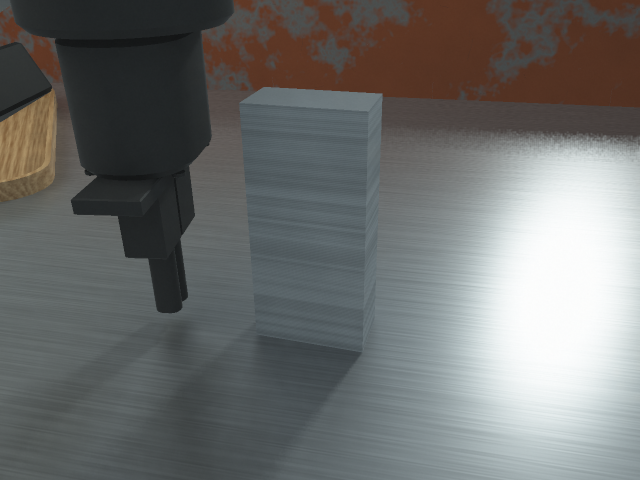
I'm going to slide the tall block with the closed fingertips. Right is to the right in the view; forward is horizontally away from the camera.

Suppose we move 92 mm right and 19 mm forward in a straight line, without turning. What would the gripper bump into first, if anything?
The tall block
